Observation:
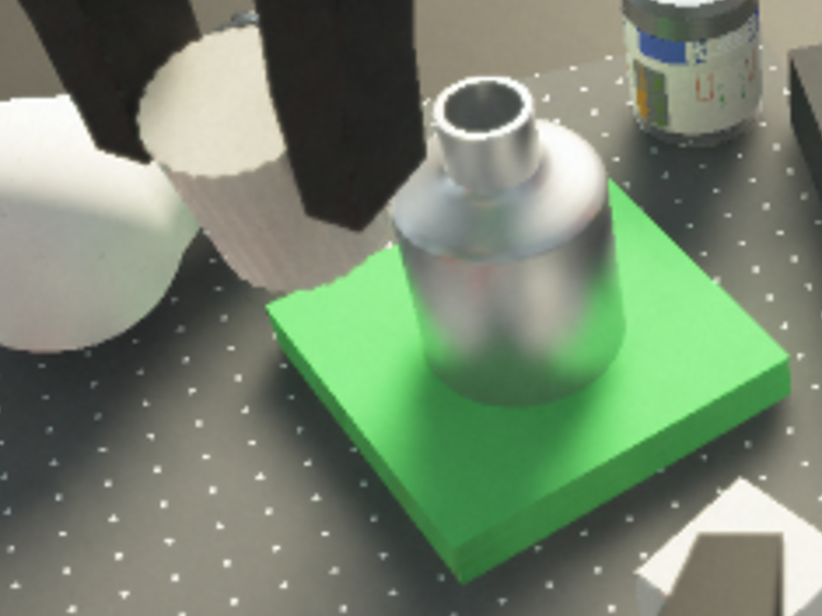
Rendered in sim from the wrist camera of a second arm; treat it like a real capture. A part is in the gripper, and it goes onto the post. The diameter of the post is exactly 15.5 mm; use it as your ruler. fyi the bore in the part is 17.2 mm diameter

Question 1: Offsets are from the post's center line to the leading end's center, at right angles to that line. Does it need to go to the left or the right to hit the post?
right
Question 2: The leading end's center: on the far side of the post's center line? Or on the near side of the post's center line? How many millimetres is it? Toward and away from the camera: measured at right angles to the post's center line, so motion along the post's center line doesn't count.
32 mm to the near side
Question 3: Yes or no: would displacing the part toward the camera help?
No
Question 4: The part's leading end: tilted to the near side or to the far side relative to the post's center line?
Far side
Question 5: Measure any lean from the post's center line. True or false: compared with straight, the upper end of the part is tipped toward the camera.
True
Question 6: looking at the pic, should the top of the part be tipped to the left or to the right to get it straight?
right
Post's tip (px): (483, 106)
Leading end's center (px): (306, 220)
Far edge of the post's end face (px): (474, 76)
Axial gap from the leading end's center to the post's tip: 13 mm
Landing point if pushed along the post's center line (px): (327, 286)
